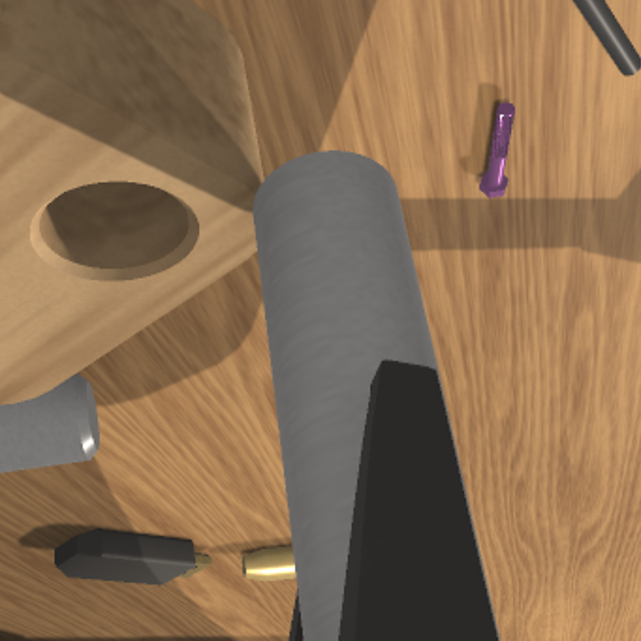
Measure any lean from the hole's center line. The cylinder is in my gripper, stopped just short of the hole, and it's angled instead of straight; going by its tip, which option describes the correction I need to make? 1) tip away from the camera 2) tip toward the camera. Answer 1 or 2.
2
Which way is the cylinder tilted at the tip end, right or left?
Right
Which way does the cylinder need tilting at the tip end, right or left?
Left
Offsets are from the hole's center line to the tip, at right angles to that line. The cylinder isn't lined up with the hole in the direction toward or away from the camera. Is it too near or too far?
Too near
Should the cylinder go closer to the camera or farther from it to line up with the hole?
Farther
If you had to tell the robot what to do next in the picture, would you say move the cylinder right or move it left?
I'd say move it left.
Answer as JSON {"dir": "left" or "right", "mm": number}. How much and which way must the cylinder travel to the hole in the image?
{"dir": "left", "mm": 28.0}
